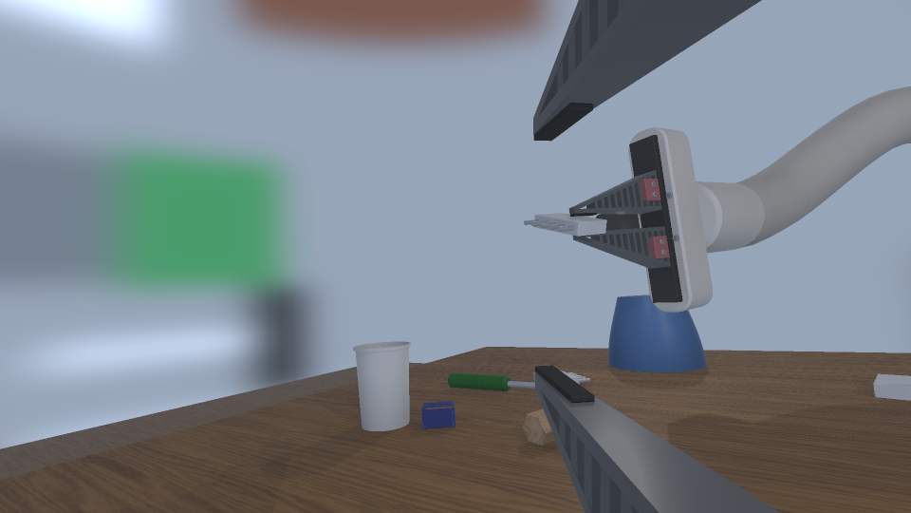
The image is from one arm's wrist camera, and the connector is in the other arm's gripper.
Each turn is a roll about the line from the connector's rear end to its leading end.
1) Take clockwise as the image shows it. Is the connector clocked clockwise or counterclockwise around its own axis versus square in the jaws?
Clockwise

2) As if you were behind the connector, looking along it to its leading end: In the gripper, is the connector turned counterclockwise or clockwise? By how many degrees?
18 deg counterclockwise

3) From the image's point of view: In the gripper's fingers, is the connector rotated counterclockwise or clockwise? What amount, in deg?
18 deg clockwise

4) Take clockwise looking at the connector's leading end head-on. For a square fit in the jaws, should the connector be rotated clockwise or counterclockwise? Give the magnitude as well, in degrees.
18 deg counterclockwise

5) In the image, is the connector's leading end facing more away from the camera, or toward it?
Toward
